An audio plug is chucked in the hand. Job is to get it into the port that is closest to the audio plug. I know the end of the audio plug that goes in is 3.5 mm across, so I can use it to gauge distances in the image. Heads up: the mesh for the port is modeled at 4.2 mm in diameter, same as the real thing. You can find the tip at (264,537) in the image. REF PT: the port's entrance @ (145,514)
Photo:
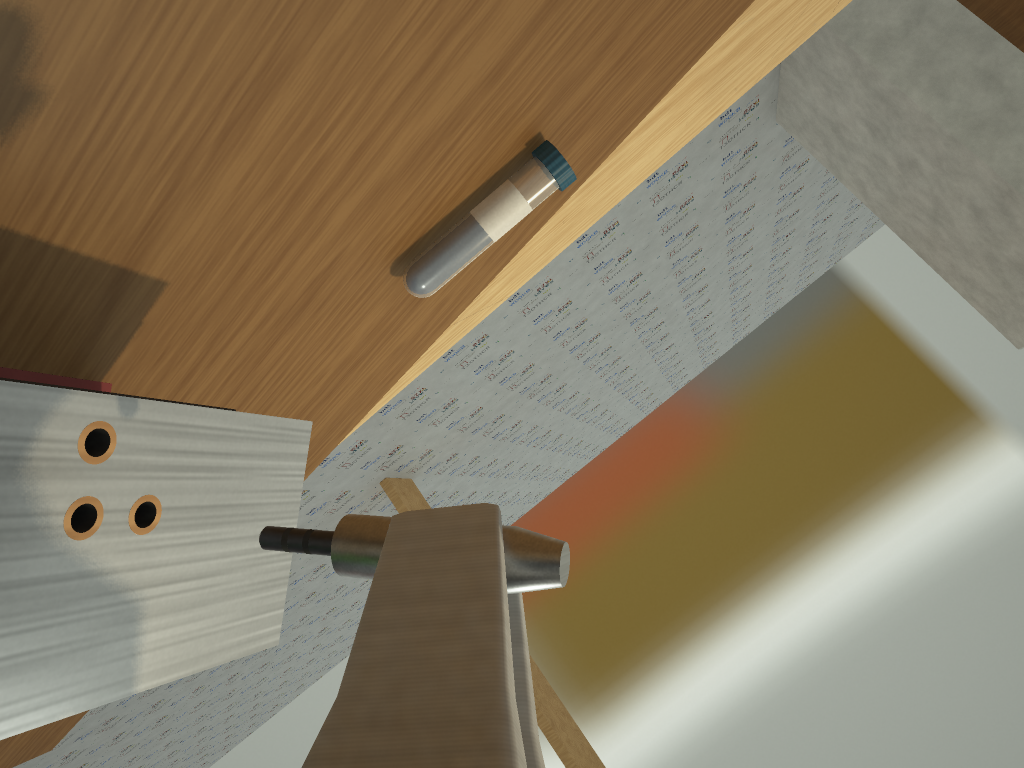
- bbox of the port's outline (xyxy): [134, 501, 156, 528]
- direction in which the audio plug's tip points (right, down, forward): [-0.95, -0.01, 0.30]
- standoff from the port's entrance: 23 mm
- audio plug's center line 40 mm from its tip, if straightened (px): (517,587)
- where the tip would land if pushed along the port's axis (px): (145,514)

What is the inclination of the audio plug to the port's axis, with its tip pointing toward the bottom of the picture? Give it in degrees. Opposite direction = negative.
5

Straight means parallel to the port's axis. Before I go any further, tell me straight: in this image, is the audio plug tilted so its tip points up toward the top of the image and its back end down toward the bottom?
No

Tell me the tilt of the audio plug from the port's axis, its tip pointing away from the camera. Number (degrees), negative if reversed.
-1

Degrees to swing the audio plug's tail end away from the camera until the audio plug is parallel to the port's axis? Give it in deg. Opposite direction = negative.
-1

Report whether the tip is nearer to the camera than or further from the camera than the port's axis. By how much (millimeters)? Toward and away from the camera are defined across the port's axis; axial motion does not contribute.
0 mm

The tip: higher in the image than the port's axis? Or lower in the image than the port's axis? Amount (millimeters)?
0 mm
